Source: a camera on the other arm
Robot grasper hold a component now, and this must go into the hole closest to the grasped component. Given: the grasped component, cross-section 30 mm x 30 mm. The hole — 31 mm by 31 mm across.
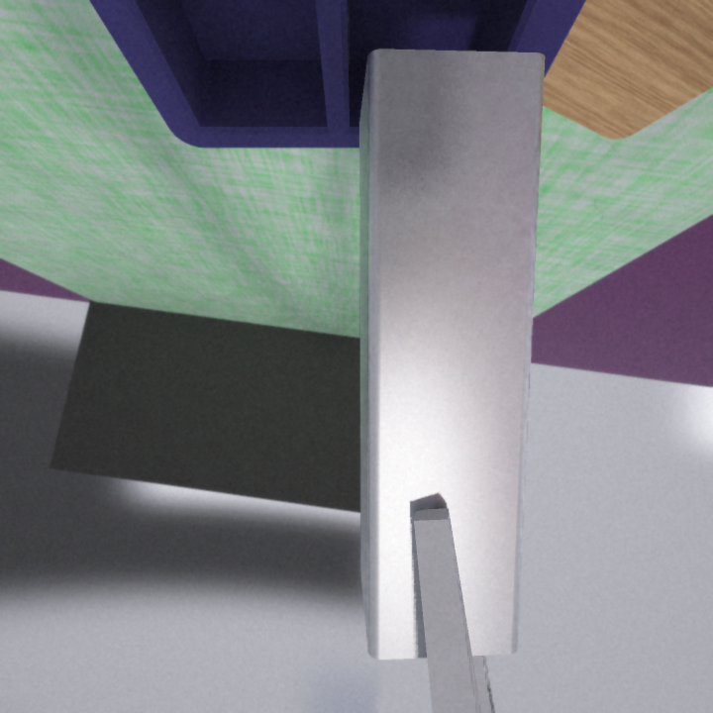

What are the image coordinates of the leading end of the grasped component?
(438, 96)
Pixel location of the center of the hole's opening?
(423, 78)
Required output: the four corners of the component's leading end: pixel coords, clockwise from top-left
(368, 48), (550, 53), (486, 129), (359, 127)
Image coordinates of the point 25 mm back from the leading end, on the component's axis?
(435, 225)
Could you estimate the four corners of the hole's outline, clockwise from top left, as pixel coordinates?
(346, 3), (528, 3), (477, 130), (349, 130)
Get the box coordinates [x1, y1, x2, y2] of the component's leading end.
[359, 48, 550, 129]
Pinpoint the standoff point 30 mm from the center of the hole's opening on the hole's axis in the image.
(427, 212)
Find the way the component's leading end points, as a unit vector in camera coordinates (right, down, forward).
[0.00, -0.99, -0.12]
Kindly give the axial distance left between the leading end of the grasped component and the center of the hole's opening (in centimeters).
0.64
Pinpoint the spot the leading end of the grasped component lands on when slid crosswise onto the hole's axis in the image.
(424, 105)
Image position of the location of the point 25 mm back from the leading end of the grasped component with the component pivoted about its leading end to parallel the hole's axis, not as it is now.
(442, 213)
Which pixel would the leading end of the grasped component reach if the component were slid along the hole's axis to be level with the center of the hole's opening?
(437, 68)
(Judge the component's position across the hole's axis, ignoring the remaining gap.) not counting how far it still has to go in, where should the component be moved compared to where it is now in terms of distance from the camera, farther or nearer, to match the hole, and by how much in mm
farther, 2.0 mm
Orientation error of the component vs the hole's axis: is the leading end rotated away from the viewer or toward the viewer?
toward
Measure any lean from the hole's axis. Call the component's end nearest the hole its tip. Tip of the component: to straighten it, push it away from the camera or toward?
Away
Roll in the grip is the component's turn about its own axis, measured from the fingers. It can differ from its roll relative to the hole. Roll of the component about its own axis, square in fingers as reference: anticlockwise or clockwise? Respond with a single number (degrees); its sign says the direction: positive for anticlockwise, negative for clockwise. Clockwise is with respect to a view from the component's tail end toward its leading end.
-15.6
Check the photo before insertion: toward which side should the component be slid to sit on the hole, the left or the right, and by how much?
The left, 2.8 mm
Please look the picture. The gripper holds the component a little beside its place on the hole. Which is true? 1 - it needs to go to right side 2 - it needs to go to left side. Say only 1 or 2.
2
